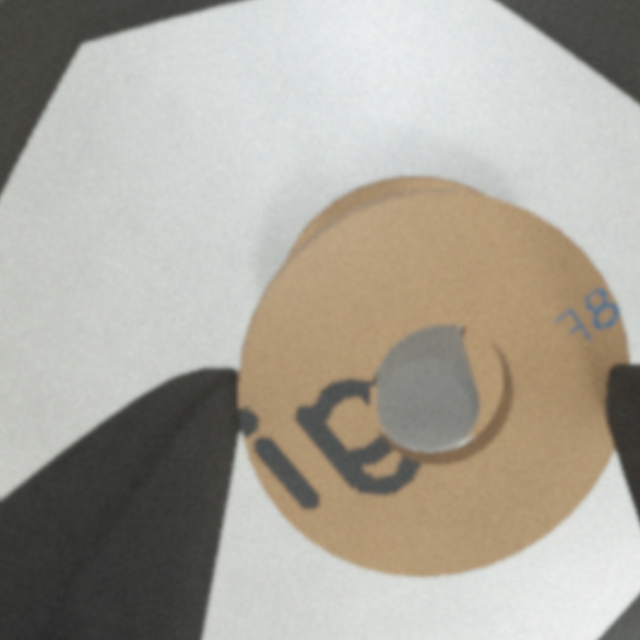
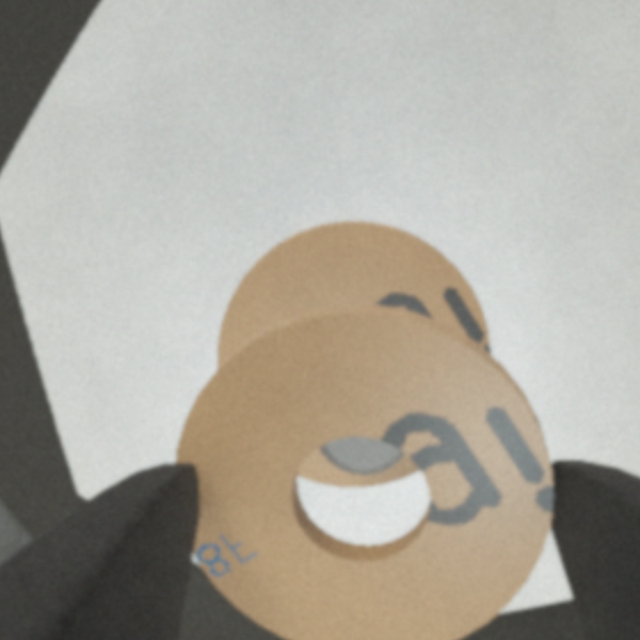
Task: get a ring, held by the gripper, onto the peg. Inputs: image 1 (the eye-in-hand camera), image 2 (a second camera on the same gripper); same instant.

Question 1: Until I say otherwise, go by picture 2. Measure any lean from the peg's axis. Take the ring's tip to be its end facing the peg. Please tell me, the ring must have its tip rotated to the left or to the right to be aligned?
To the left.

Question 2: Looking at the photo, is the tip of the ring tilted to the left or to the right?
To the right.

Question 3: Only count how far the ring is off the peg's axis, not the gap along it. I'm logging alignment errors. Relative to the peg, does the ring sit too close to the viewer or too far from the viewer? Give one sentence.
It sits too far from the viewer.

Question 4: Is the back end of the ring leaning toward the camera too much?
No

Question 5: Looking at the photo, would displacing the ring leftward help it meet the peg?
No

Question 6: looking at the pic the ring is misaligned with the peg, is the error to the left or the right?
to the left

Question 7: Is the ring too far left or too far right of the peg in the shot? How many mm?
Left, 1.0 mm
